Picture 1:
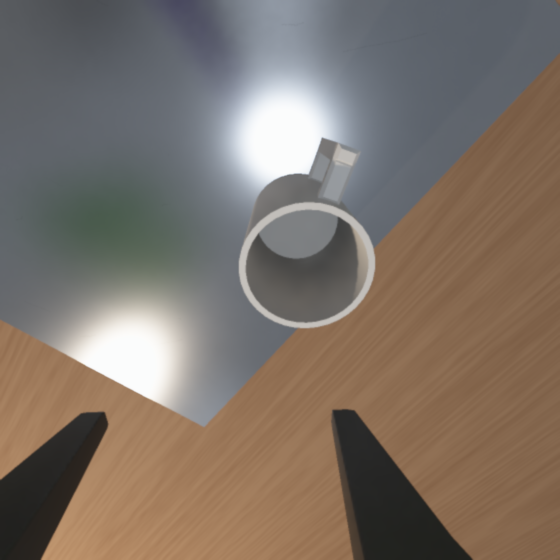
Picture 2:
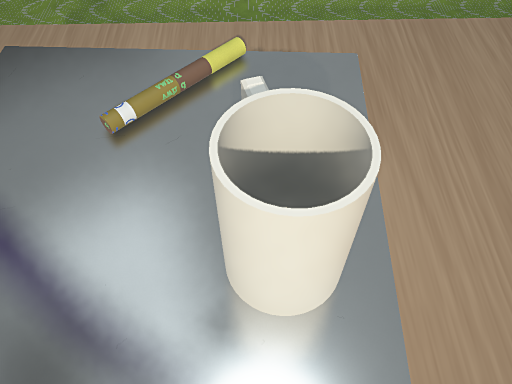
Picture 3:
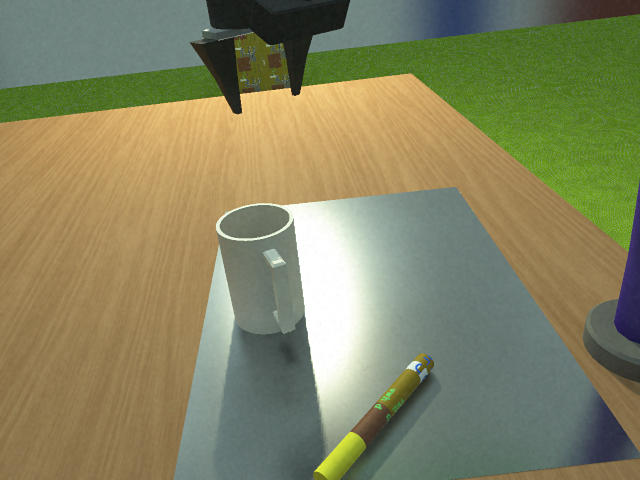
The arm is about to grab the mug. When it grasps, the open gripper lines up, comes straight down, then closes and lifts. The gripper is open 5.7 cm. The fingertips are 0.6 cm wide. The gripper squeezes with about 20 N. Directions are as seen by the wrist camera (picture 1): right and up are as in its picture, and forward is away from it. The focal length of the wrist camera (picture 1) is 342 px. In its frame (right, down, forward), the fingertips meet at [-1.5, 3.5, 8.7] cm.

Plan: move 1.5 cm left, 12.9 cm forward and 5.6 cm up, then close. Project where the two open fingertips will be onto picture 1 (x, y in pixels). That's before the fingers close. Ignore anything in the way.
[186, 246] and [277, 245]

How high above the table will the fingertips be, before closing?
6.6 cm

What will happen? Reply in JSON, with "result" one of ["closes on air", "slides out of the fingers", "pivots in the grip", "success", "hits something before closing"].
{"result": "success"}

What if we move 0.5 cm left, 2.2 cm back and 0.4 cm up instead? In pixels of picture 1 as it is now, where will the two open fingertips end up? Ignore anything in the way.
[20, 442] and [321, 439]
